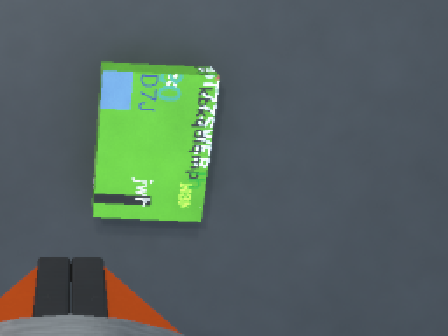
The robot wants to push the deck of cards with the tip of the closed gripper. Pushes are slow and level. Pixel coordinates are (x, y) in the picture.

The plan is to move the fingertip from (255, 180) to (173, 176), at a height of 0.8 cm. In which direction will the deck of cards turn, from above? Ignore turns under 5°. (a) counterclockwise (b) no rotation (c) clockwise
c
